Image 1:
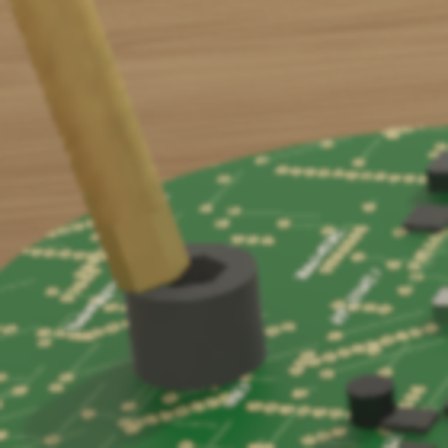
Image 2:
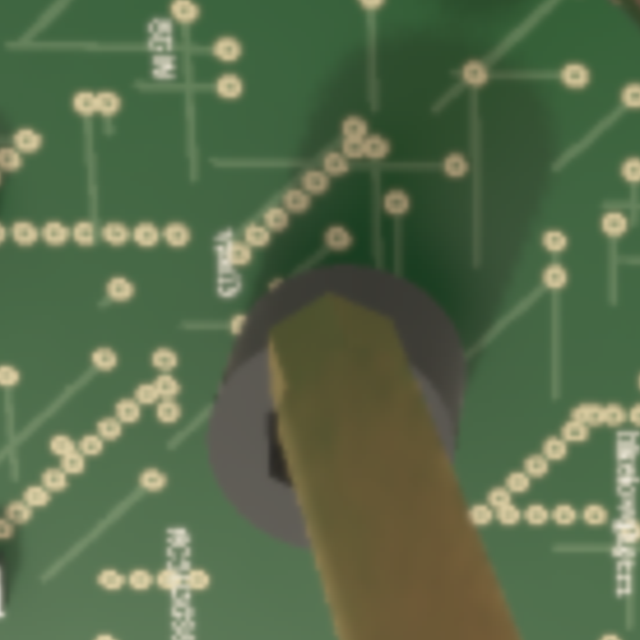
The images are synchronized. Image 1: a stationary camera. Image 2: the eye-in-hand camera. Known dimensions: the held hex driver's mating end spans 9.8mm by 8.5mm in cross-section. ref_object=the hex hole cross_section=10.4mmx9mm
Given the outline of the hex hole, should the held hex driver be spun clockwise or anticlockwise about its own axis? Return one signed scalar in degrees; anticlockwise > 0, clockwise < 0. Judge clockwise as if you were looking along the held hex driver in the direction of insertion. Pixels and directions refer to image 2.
0
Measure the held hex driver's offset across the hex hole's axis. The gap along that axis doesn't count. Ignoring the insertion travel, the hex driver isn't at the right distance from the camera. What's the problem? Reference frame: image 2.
It's too close to the camera.
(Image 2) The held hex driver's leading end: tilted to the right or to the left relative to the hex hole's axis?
left
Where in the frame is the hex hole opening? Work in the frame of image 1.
(189, 271)
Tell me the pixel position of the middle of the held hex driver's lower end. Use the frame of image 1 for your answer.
(155, 279)
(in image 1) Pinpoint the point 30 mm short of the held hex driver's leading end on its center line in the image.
(74, 65)
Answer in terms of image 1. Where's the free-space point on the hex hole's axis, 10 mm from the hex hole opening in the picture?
(180, 201)
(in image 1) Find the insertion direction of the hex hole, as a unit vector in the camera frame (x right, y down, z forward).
[0.08, 0.93, 0.37]
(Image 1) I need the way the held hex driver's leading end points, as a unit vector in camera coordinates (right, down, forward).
[0.31, 0.91, 0.27]
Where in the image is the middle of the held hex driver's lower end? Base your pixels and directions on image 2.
(330, 352)
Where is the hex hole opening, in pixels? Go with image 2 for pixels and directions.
(331, 445)
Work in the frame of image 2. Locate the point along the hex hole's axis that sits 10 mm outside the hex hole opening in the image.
(315, 510)
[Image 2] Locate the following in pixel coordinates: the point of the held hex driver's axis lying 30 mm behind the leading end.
(399, 553)
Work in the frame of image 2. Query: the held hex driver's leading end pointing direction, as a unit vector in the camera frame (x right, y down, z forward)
[-0.34, -0.39, 0.85]
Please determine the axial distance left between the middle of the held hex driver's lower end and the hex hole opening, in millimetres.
3 mm
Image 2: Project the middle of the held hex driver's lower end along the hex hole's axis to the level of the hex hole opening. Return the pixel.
(334, 334)
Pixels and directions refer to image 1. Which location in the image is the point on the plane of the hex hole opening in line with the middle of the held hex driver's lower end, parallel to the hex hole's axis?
(157, 300)
